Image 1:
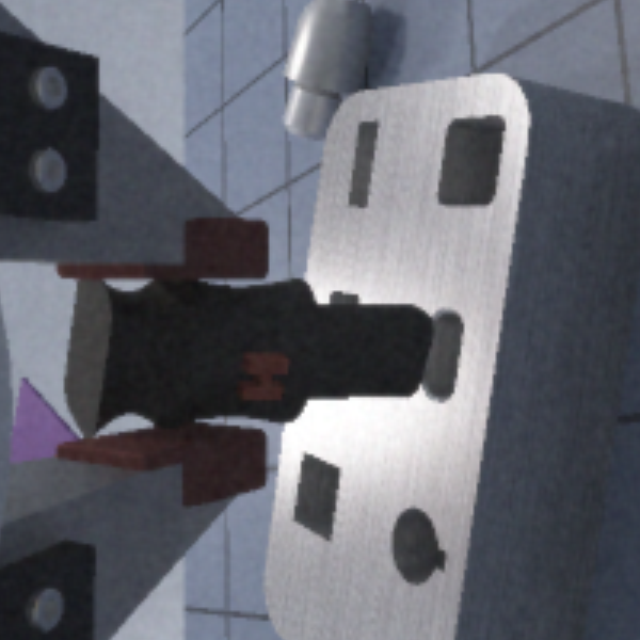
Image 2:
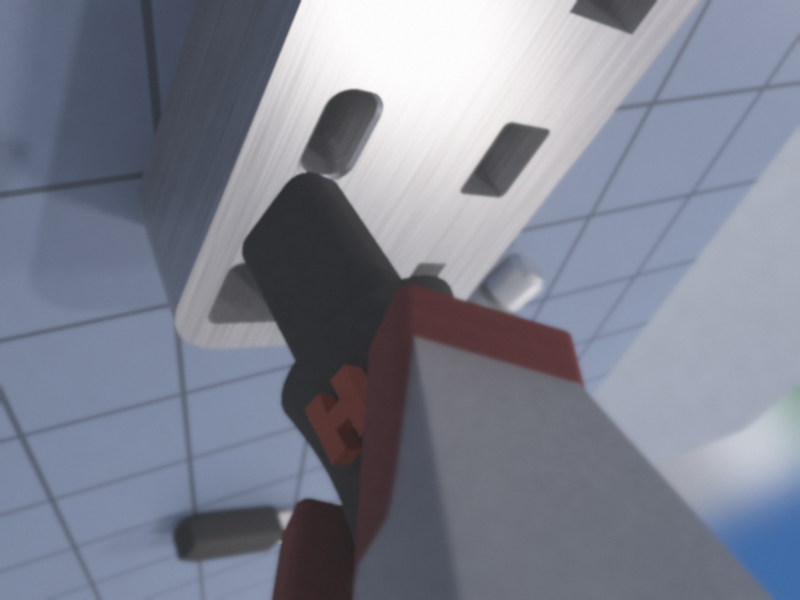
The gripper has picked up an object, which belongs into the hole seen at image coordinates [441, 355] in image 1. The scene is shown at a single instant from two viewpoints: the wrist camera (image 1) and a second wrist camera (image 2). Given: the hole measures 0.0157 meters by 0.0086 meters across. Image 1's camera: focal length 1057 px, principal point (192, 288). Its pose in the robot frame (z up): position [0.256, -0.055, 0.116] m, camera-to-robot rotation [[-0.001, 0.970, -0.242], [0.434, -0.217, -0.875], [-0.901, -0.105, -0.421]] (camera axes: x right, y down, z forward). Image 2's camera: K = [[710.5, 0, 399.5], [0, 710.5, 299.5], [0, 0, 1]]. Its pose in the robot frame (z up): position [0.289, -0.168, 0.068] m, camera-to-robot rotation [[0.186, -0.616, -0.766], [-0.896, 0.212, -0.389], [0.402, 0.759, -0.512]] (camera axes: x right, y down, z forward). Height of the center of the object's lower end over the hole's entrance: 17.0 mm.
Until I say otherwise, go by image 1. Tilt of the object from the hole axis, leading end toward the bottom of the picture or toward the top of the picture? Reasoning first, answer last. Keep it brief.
Leading end at (414, 351)
50 mm back along its center line: (125, 352)
If it were straight, that would be at (130, 323)
The difference has a component of 29.7 px toward the bottom of the picture
At about 6.95 px/mm, that's 29.7 / 6.95 = 4.3 mm
Its back end leans asin(4.3 / 50) = 5° that way, so its leading end points toward the top of the picture
So: up

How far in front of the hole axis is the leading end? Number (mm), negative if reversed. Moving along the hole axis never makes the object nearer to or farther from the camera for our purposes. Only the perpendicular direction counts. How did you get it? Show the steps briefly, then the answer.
Image 1: leading end at (414, 351), hole at (441, 355)
Image 2: leading end at (288, 219), hole at (340, 137)
Let g be the gap along the axis, d the offset away from image 1's camera, and s the offset downward in image 1
s ≈ -0.2 mm
In image 1 it looks 4.5 mm out along the axis: 0.78 g + 0.62 d = 4.5
In image 2 it looks -10.6 mm across the axis (right is positive): 0.74 d + 0.67 s = -10.6
Solving: g = 17.0 mm, d = -14.1 mm
So: +14.1

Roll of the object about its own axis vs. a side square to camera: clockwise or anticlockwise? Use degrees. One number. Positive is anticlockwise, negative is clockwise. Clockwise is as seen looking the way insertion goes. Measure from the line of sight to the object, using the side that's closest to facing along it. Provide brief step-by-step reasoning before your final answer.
Across its leading end, its midline runs from (404, 390) to (424, 310)
Square to the camera, that would run from (414, 395) to (413, 307)
So it's rolled about 25° clockwise
So: -25

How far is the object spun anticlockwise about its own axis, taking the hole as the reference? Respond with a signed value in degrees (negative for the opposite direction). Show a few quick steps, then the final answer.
Across its leading end, its midline runs from (404, 390) to (424, 310)
Matched to the hole, that would run from (411, 394) to (417, 307)
So it's rolled about 16° clockwise
So: -16

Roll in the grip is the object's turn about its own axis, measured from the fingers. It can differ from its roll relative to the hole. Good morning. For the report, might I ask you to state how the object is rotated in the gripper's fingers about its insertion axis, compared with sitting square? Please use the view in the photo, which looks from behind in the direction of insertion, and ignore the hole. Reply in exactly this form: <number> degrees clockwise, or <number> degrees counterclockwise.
21 degrees clockwise

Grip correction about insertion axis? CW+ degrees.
-21°

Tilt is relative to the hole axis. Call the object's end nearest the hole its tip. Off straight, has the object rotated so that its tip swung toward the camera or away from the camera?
Toward the camera

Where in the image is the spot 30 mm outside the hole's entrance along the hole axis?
(300, 341)

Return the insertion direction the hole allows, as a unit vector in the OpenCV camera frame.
[0.90, 0.11, 0.42]

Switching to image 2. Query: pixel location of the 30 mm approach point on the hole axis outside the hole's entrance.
(425, 289)

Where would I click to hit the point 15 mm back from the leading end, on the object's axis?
(338, 302)

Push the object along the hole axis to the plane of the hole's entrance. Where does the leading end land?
(249, 132)

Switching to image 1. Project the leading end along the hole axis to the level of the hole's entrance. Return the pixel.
(495, 359)

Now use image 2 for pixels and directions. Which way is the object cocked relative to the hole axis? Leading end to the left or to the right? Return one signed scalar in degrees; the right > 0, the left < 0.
-4

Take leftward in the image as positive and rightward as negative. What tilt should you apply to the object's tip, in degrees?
-4°
